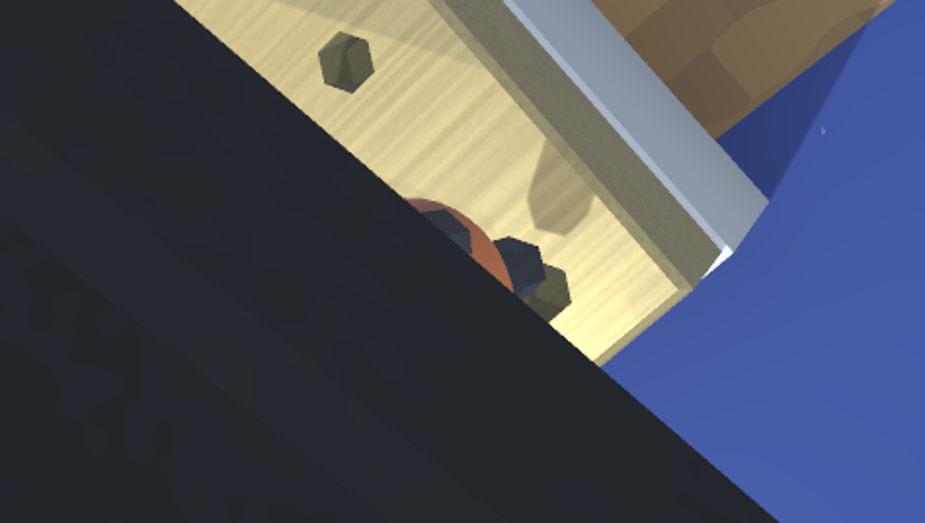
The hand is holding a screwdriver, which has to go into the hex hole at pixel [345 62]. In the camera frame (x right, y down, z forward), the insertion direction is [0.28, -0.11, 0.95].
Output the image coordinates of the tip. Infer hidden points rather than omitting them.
(517, 267)

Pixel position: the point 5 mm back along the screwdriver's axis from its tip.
(505, 272)

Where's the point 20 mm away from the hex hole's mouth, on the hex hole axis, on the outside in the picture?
(287, 64)

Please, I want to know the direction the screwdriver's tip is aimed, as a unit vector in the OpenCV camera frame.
[0.34, -0.06, 0.94]

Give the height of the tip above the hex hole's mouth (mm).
10 mm

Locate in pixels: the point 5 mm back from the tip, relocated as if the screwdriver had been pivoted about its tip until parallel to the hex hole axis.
(507, 273)

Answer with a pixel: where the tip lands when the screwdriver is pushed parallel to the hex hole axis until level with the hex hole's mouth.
(535, 256)

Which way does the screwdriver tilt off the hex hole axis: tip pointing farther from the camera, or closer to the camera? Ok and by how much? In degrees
closer, 3 degrees

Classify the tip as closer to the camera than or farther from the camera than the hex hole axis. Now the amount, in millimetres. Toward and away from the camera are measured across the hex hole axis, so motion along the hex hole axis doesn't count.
closer, 21 mm

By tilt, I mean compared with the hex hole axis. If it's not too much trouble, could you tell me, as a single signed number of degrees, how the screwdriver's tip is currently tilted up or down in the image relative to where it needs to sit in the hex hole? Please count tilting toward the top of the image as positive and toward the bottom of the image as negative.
-3°
